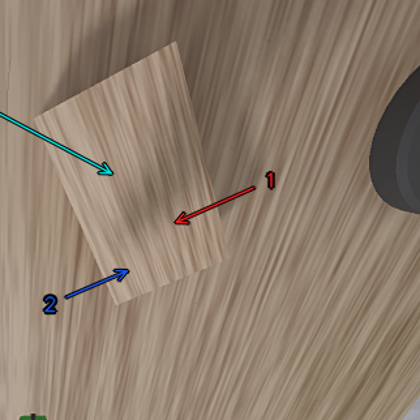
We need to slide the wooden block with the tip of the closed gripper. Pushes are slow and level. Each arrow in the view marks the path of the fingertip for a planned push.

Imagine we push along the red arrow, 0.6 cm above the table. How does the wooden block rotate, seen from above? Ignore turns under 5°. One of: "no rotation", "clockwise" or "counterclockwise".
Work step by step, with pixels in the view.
The push goes from (253, 187) to (176, 222).
In the view, it goes mostly left.
The center of mass is at (133, 189). Projected to the push's height, it's at (128, 186).
The push's line passes below the center of mass.
Pushing left, below the center of mass, turns it clockwise.
Answer: clockwise
